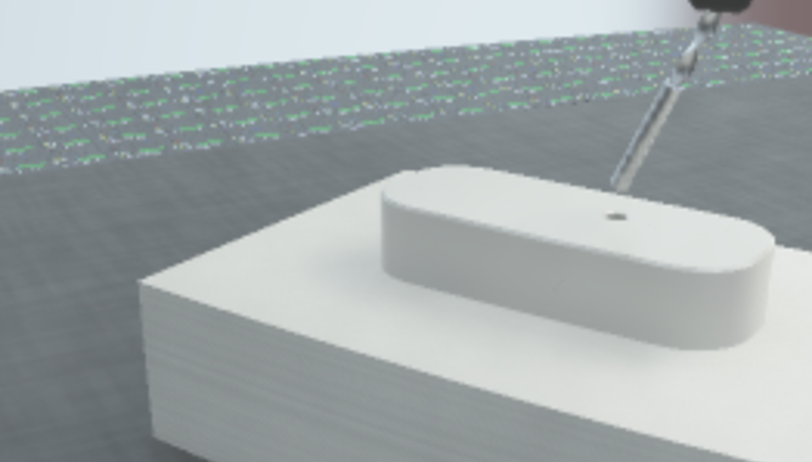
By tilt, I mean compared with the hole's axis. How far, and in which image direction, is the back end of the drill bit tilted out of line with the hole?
22° to the right
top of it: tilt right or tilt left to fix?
left
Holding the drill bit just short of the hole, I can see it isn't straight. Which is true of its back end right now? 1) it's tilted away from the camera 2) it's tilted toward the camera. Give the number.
2
